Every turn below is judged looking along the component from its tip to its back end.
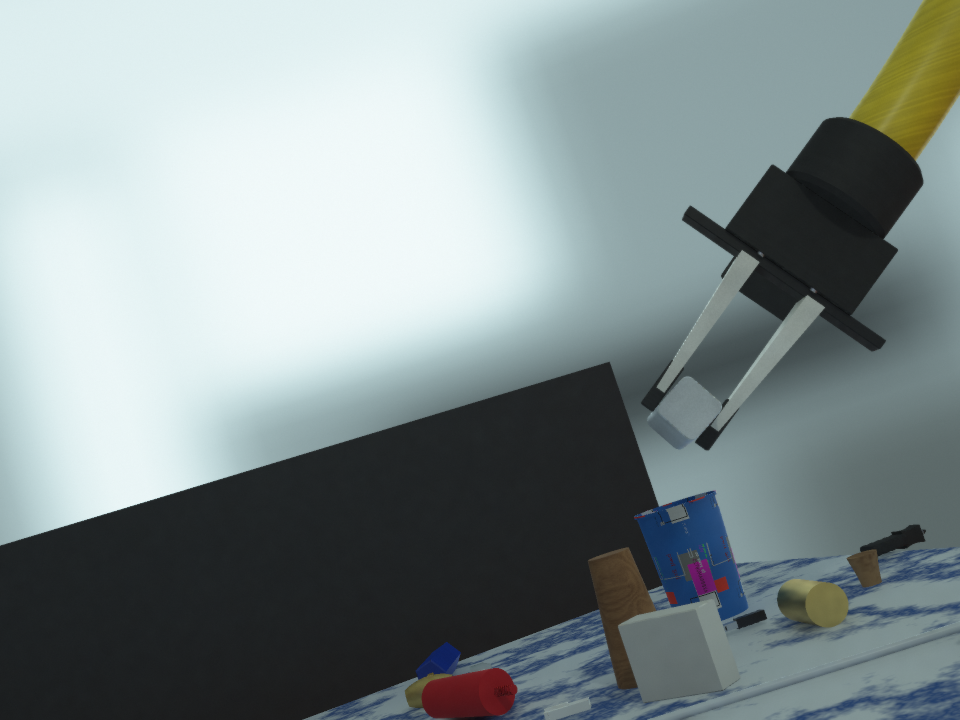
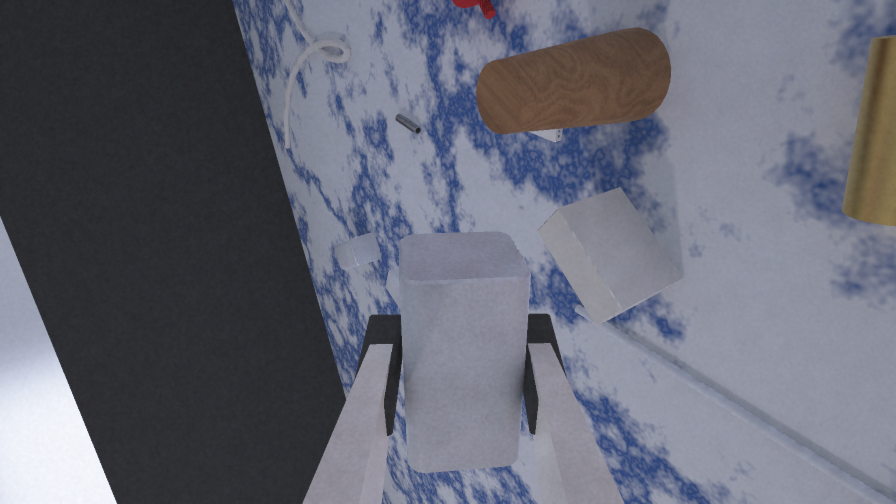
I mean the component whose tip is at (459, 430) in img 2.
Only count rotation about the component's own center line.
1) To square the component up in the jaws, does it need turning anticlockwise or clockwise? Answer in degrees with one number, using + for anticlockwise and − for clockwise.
6
